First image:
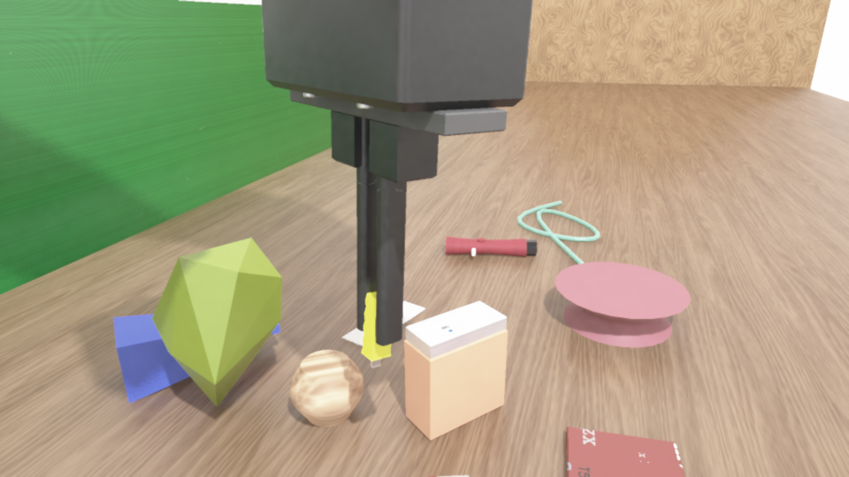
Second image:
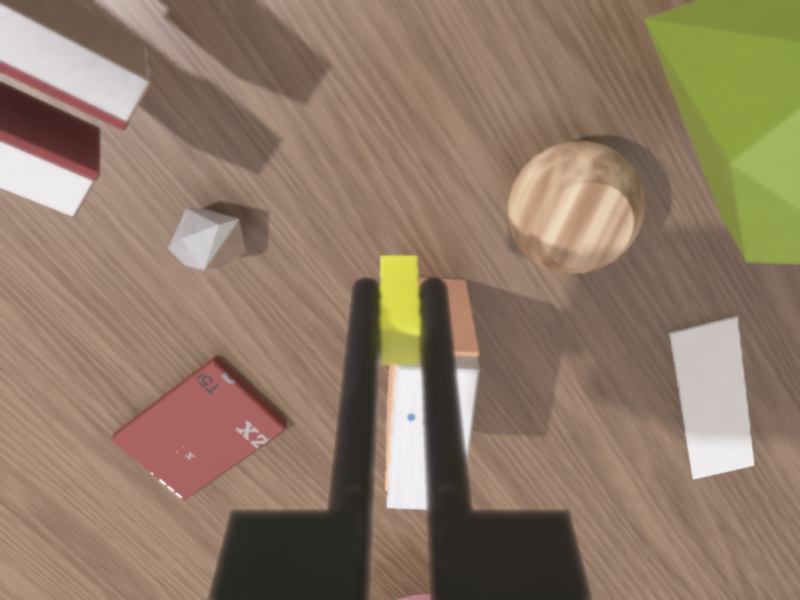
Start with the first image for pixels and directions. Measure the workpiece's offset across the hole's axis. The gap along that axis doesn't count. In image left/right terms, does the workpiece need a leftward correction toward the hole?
No
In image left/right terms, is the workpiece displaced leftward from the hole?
Yes
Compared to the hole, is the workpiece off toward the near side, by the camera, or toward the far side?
Toward the near side, 30 mm.
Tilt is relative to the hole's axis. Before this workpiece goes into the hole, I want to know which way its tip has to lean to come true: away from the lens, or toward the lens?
Away from the lens
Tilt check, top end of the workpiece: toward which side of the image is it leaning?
Right
